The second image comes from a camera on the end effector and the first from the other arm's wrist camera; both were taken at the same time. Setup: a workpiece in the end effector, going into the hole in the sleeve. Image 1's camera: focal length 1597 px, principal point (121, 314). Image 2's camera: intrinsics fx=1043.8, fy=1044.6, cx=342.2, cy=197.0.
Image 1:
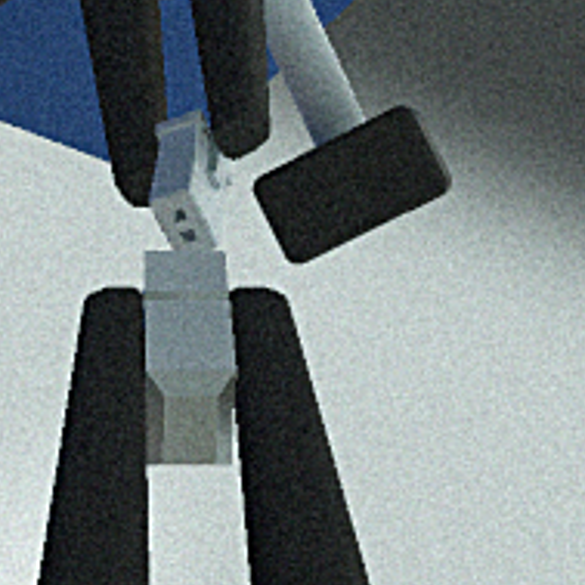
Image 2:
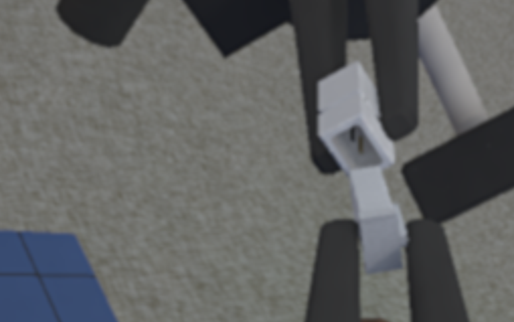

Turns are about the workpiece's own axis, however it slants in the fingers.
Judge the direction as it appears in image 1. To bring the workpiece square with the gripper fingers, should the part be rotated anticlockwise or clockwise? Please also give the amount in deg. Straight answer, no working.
7° anticlockwise

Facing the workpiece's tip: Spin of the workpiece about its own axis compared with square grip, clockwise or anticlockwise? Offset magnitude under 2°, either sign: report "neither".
Clockwise
